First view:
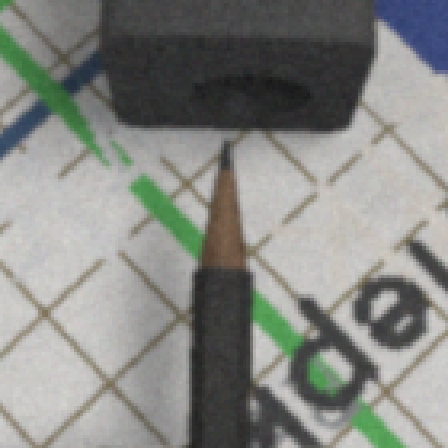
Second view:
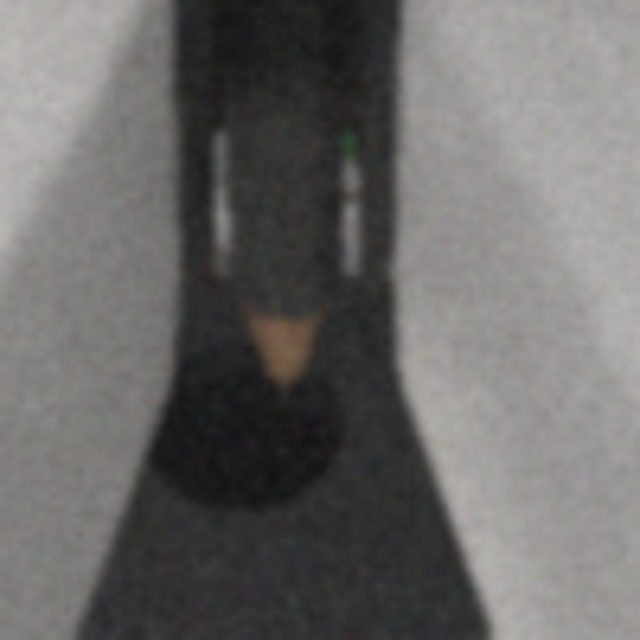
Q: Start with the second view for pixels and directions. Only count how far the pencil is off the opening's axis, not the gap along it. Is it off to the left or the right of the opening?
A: right
